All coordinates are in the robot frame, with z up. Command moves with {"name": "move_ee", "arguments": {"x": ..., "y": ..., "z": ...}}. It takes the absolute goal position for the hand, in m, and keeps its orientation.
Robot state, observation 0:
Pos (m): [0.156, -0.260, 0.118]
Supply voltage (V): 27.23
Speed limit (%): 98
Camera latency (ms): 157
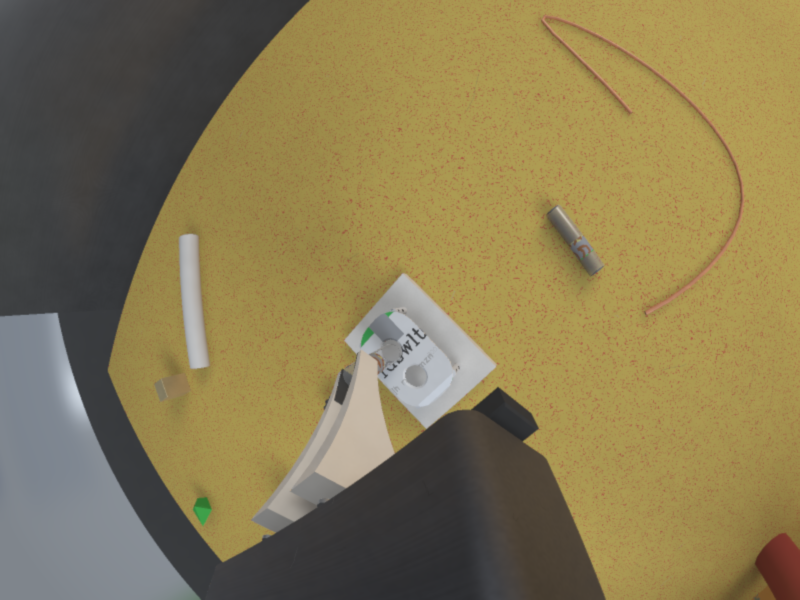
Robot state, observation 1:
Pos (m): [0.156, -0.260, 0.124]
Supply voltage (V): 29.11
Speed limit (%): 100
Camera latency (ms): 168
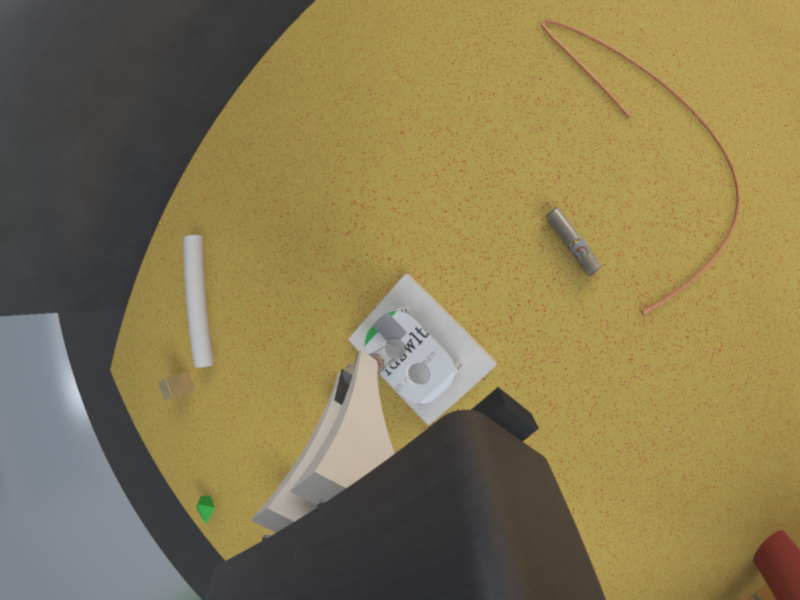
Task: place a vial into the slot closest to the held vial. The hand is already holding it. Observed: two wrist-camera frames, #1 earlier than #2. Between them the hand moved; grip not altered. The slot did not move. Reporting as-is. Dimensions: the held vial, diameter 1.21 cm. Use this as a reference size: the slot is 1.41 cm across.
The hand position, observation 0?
[0.156, -0.260, 0.118]

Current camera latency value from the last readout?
168 ms

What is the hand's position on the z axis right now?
0.124
